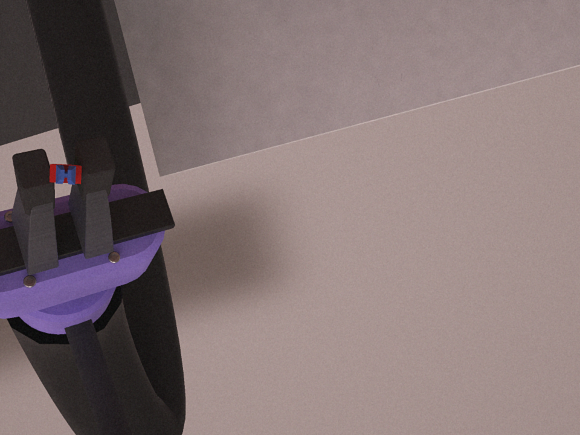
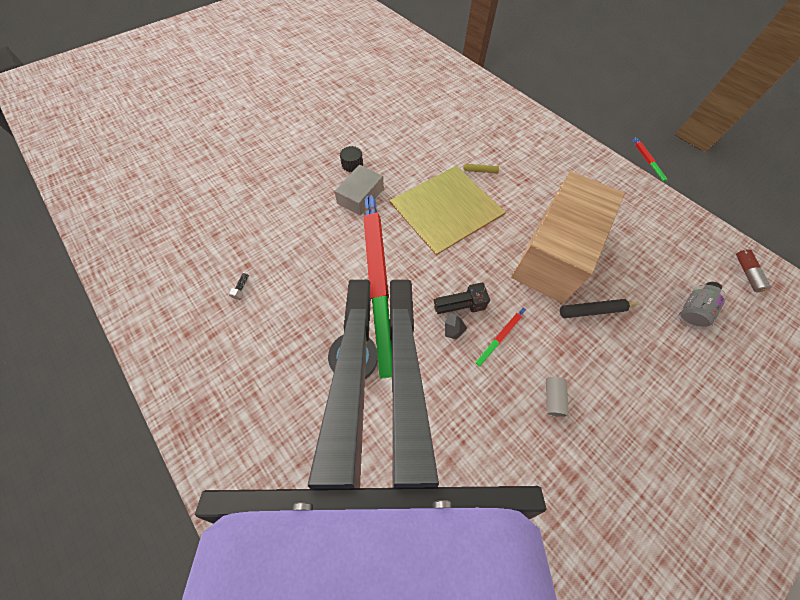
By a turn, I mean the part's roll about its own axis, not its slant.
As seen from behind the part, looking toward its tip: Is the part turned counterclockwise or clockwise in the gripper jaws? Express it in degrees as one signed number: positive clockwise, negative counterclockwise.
-17
